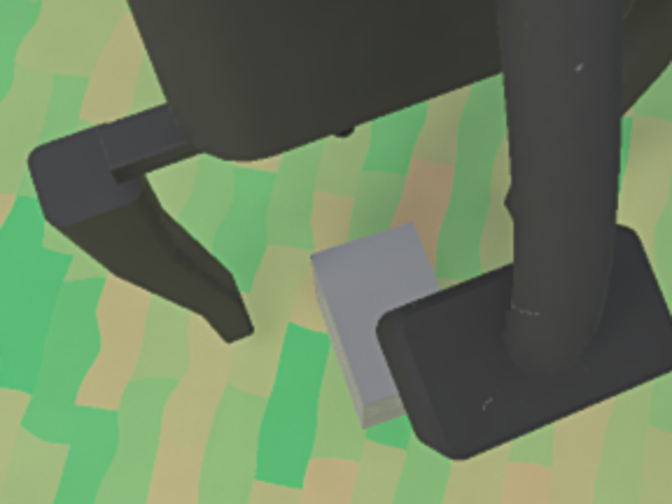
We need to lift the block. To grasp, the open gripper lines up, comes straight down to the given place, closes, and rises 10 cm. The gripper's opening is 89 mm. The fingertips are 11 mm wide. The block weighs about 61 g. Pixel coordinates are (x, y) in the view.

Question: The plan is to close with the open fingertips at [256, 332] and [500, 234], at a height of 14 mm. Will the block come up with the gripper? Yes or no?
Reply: Yes
